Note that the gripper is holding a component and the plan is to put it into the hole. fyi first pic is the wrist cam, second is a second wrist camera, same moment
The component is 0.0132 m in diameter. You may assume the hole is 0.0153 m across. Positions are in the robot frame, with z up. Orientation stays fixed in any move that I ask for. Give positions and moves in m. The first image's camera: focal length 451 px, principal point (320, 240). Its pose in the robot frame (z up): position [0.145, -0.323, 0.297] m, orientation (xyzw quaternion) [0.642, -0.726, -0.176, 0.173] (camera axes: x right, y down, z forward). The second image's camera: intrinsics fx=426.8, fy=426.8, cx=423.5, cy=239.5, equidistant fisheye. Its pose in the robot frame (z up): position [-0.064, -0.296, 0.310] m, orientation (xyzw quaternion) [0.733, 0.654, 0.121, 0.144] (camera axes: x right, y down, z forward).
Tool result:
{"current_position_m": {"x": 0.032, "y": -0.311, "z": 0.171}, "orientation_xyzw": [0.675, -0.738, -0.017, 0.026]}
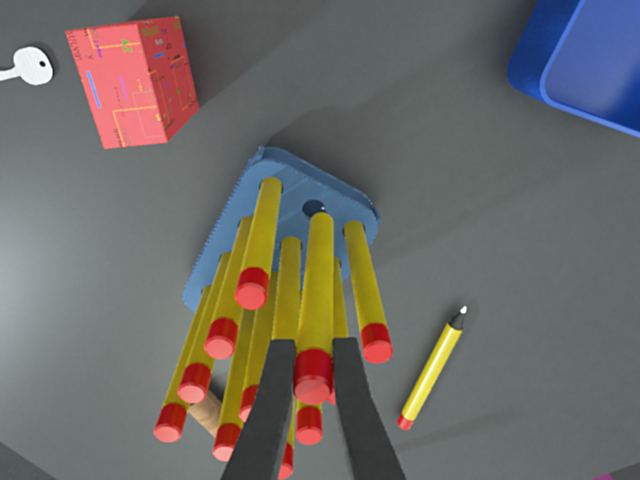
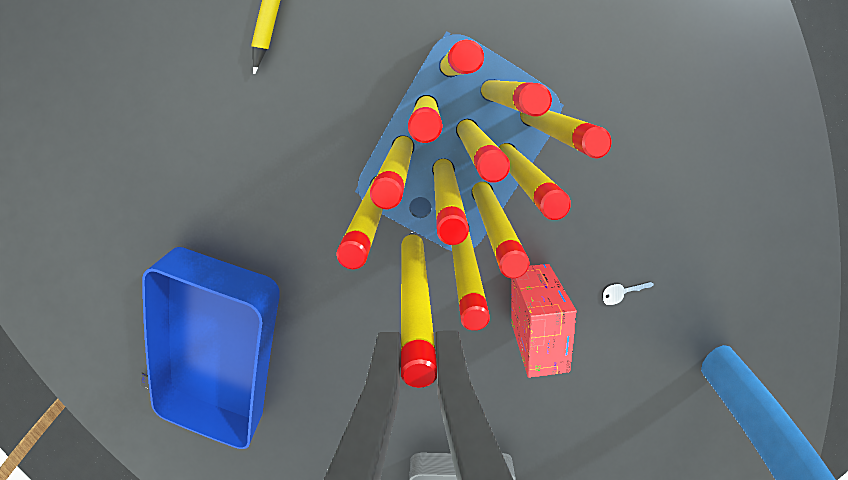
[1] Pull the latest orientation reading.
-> [0.675, -0.738, -0.017, 0.026]
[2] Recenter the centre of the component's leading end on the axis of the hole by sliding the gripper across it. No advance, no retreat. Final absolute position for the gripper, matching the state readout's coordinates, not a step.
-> {"x": 0.022, "y": -0.305, "z": 0.171}
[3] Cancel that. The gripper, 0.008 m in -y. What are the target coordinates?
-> {"x": 0.032, "y": -0.319, "z": 0.171}
